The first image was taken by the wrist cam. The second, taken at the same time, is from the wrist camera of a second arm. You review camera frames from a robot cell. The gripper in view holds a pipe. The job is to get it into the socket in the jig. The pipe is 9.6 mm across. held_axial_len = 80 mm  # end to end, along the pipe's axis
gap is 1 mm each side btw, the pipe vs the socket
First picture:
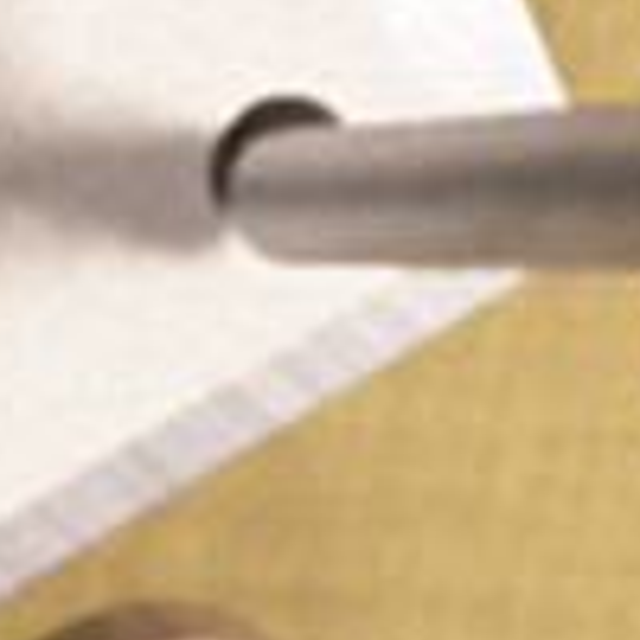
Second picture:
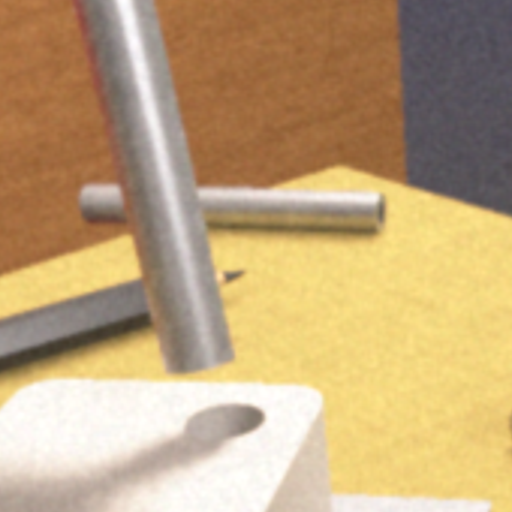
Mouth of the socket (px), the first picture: (283, 169)
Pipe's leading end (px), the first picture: (291, 198)
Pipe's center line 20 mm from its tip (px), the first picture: (429, 194)
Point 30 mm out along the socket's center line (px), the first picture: (450, 278)
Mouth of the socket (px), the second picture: (225, 420)
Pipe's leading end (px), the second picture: (200, 365)
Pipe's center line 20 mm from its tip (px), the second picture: (163, 210)
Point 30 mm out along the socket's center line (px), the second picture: (195, 202)
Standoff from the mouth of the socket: 9 mm
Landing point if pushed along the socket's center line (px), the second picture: (209, 428)
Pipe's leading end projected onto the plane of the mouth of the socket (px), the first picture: (247, 168)
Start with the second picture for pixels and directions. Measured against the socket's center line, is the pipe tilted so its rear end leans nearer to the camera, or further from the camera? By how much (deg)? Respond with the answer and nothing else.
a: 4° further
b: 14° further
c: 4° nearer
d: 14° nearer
b
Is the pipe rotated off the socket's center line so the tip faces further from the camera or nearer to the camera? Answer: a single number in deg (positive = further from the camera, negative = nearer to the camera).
-14
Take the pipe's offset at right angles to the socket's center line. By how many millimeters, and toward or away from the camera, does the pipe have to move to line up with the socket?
2 mm away from the camera.
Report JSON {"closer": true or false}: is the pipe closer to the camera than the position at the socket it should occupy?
{"closer": true}
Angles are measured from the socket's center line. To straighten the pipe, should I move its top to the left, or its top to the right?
Top to the right
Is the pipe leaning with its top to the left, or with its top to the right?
Top to the left
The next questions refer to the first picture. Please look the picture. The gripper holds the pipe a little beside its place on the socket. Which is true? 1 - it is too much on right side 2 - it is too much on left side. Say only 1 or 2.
2
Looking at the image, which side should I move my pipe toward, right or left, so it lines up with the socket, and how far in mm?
Right, 3 mm
